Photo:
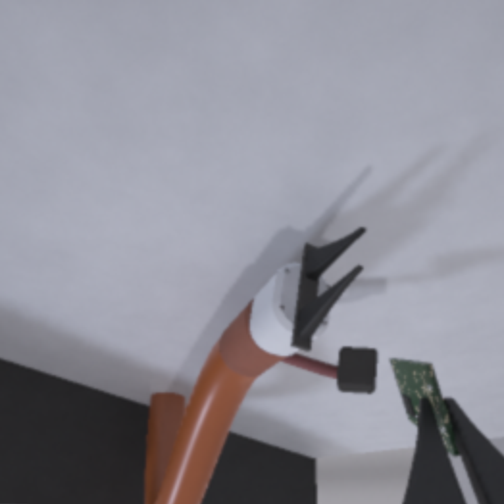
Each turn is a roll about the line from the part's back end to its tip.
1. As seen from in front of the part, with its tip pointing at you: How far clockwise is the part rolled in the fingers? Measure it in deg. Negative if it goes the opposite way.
18.8
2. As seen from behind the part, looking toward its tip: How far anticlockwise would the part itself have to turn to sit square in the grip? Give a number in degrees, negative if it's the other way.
-18.8
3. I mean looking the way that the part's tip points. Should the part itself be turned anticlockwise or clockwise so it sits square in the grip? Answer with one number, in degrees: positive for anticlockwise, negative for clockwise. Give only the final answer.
-18.8
